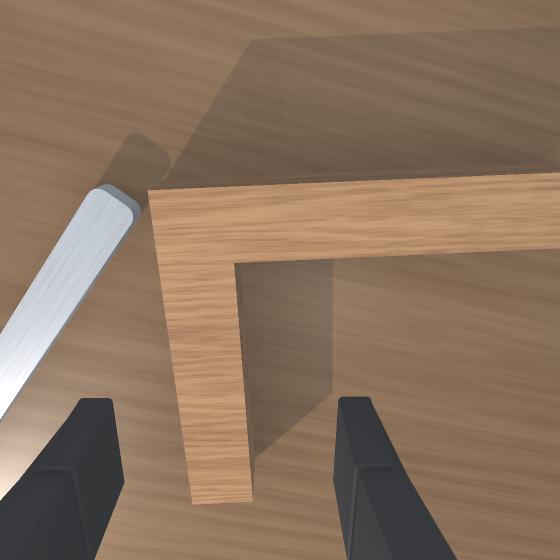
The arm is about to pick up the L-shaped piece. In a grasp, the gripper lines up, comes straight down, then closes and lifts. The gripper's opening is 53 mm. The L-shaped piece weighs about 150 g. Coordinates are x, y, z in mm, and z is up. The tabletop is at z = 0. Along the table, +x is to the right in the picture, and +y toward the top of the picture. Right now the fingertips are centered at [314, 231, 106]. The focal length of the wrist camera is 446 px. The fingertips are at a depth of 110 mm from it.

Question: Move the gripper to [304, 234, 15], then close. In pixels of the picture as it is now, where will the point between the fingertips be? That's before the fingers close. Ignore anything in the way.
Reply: [223, 290]

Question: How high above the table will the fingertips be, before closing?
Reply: 15 mm

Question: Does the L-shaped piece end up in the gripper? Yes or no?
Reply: Yes

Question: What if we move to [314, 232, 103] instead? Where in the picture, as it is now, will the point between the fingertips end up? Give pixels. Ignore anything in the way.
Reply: [228, 427]

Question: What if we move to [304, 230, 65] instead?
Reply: [208, 358]

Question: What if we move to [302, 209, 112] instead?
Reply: [180, 531]

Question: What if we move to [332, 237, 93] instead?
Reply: [298, 388]

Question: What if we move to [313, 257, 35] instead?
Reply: [238, 254]
